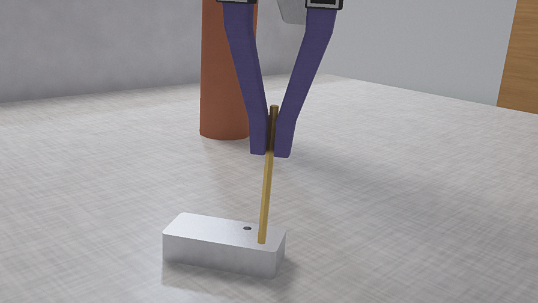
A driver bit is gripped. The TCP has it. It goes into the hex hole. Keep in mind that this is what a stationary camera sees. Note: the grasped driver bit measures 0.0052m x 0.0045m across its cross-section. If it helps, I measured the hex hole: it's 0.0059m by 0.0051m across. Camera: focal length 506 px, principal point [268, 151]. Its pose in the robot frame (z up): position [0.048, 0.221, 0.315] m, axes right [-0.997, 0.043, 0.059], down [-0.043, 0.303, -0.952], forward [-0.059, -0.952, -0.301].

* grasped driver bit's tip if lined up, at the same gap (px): [247, 221]
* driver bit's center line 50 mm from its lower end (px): [269, 164]
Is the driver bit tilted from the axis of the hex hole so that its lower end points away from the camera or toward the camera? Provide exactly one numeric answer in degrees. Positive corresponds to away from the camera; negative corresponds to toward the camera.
+3.6
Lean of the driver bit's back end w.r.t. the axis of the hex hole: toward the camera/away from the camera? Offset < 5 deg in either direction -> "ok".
ok
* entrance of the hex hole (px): [247, 228]
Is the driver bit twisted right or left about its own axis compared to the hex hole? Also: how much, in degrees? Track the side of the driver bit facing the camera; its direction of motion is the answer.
Can't tell exactly from this view: somewhere between 20.0 deg left and 33.0 deg right. A closer look or another angle would help.
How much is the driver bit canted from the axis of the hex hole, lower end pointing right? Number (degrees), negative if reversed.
-1.7
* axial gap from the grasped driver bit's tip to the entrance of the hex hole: 5 mm
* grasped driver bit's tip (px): [261, 242]
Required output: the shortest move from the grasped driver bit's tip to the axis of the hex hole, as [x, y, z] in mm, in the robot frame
[8.1, -27.7, 0.0]
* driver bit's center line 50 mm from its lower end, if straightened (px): [266, 162]
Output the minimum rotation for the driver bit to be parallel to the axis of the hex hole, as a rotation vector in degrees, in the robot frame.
[4, 2, 0]
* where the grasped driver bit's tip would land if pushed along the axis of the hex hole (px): [261, 249]
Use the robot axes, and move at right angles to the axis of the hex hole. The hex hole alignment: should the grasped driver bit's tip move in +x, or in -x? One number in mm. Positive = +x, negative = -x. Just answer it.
+8
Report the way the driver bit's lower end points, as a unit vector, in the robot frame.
[0.03, -0.06, -1.00]
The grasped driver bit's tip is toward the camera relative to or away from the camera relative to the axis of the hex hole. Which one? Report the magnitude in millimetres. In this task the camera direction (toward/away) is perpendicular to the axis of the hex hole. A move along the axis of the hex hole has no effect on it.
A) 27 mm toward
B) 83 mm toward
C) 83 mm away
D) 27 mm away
A
